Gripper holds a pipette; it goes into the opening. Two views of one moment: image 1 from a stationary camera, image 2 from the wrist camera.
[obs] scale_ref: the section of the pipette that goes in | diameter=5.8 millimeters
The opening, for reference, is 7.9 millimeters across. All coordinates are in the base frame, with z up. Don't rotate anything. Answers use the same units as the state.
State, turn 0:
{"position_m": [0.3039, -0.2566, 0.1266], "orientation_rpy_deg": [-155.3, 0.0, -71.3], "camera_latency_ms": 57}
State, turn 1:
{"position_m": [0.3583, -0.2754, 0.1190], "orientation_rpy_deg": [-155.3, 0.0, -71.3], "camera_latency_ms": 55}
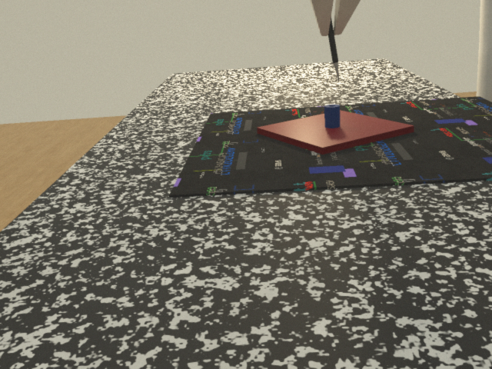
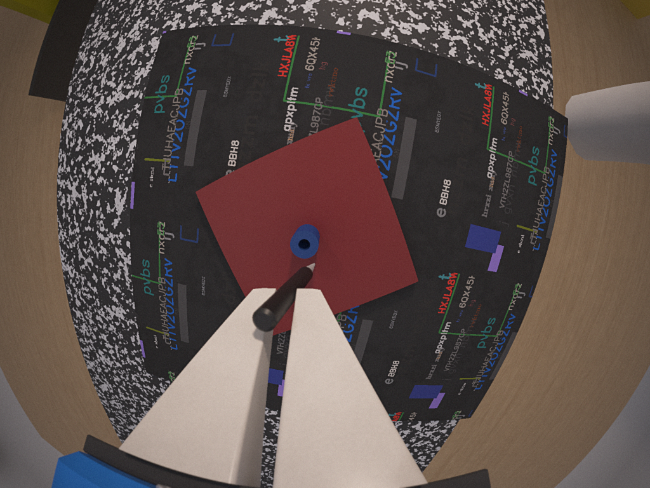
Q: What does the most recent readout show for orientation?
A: [-155.3, 0.0, -71.3]

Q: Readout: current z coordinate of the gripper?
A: 0.1190

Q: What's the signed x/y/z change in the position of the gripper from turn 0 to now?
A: [0.0544, -0.0188, -0.0076]
